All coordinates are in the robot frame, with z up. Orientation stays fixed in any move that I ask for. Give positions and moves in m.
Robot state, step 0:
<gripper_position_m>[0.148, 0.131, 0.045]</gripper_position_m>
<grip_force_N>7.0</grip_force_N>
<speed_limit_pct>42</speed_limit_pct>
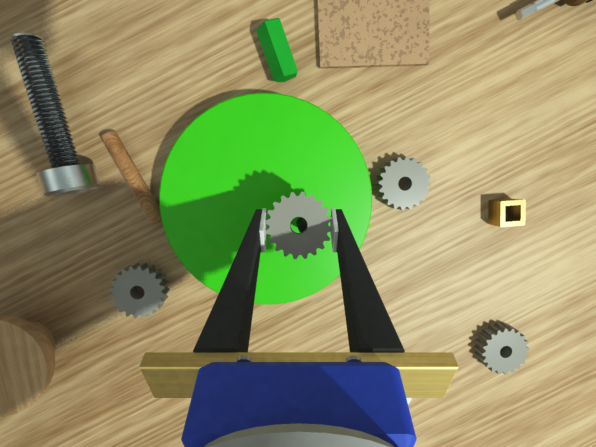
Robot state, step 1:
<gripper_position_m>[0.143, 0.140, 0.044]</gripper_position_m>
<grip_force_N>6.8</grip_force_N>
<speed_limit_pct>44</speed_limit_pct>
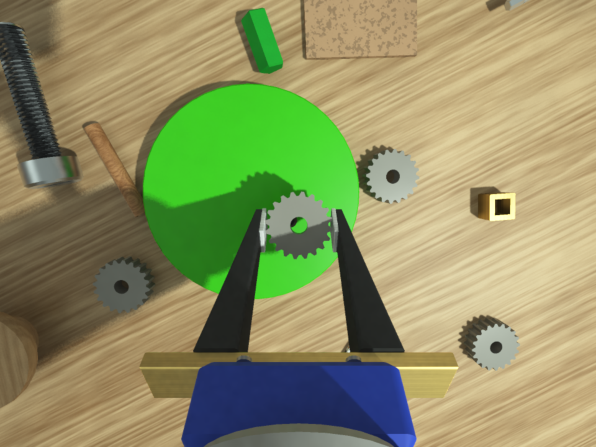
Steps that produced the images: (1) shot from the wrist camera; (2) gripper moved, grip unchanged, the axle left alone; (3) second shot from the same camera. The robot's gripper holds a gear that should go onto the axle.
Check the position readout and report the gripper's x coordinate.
0.143 m
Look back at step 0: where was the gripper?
[0.148, 0.131, 0.045]
